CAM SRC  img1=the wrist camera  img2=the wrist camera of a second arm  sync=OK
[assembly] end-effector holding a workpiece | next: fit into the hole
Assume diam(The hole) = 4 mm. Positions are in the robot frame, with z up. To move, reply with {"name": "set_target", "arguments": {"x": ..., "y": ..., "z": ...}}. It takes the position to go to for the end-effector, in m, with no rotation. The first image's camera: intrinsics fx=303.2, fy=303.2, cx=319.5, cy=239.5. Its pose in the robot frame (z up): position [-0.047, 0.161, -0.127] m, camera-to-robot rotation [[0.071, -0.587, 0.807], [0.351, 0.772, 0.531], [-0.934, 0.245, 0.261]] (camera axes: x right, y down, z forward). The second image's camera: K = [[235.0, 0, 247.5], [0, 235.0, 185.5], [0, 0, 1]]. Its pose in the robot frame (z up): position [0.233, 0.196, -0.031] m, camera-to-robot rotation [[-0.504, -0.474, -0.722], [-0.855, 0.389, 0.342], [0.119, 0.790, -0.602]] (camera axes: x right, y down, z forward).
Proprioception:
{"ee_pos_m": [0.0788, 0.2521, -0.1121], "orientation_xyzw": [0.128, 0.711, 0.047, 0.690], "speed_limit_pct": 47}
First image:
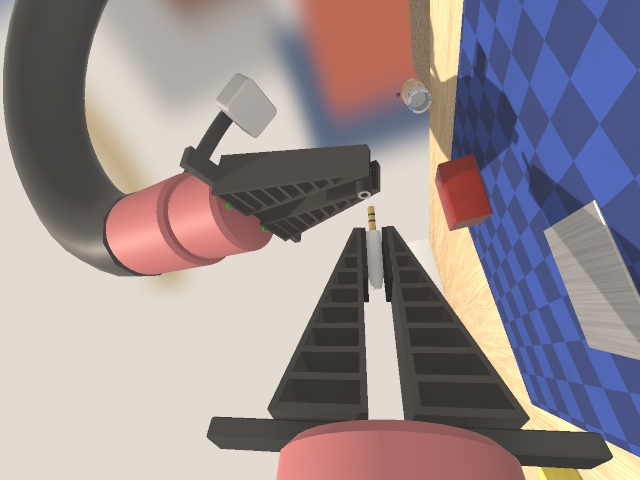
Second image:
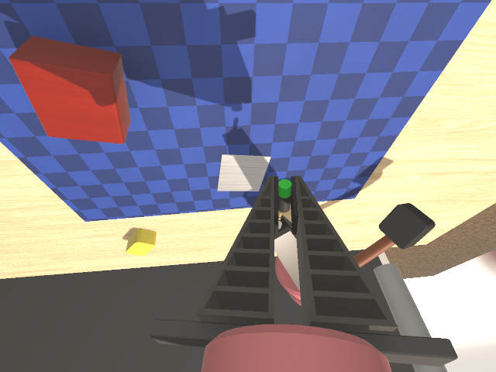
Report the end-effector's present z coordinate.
-0.1121
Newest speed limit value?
47%
